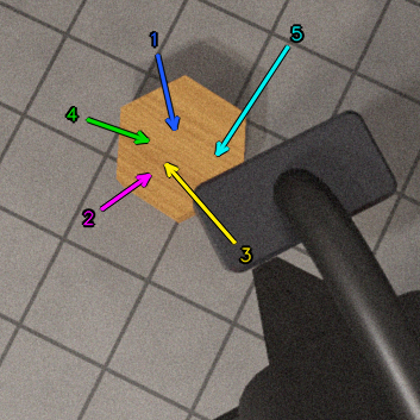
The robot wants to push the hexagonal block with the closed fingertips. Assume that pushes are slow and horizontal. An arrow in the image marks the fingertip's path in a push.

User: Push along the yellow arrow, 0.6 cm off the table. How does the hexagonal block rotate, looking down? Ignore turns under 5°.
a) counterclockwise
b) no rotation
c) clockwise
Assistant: c
